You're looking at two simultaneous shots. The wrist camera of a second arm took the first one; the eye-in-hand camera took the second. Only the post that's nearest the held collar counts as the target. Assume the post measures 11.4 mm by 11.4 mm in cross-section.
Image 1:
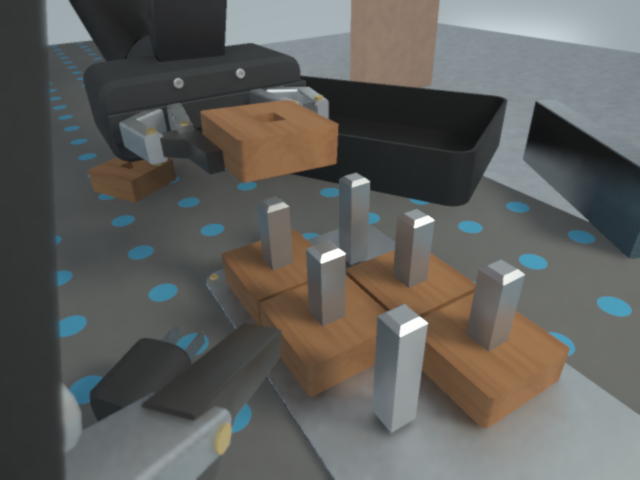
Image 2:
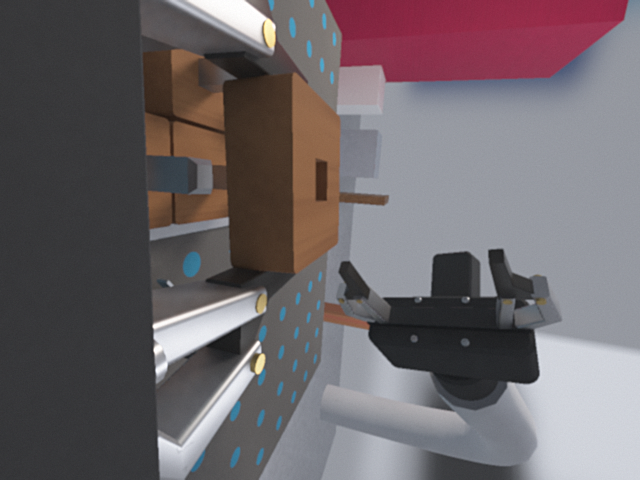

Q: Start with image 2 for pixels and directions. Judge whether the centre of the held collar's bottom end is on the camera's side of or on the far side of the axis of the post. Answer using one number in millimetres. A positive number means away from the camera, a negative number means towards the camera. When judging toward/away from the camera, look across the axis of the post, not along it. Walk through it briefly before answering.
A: Image 2: leading end at (268, 180), post at (205, 176)
Image 1: leading end at (268, 155), post at (272, 201)
Let g be the gap along the axis, d the offset away from image 2's camera, and s the offset downward in image 2
s ≈ 0.0 mm
In image 2 it looks 18.1 mm out along the axis: 0.79 g + 0.61 d = 18.1
In image 1 it looks 20.1 mm out along the axis: 0.89 g - 0.42 d - 0.19 s = 20.1
Solving: g = 22.7 mm, d = 0.3 mm
So: 0.3

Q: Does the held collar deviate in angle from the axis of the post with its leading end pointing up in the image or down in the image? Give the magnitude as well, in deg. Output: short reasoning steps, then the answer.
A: Leading end at (268, 180)
10 mm back along its center line: (298, 180)
If it were straight, that would be at (298, 182)
The difference has a component of 2.0 px up in the image
At about 3.42 px/mm, that's 2.0 / 3.42 = 0.6 mm
Its tail end leans asin(0.6 / 10) = 3° that way, so its leading end points down in the image
So: 3 degrees down

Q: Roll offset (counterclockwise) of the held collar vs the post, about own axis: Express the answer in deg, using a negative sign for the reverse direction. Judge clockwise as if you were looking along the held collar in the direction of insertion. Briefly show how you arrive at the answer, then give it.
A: Across its leading end, its midline runs from (266, 103) to (269, 252)
Matched to the post, that would run from (266, 103) to (269, 252)
So it's rolled about 0°
So: 0

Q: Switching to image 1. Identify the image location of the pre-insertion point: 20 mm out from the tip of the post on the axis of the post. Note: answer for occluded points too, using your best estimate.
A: (269, 161)

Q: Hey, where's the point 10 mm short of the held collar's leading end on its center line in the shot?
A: (268, 134)

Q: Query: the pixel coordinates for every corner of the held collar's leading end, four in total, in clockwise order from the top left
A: (202, 148), (289, 134), (338, 163), (241, 184)

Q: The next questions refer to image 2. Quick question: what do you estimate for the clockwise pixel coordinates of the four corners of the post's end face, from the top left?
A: (197, 164), (212, 165), (212, 188), (197, 188)

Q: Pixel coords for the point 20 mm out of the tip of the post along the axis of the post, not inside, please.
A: (260, 180)

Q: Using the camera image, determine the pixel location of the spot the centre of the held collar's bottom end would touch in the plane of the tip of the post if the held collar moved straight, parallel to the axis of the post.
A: (205, 176)

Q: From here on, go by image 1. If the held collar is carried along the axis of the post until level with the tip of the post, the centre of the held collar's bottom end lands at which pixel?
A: (272, 201)
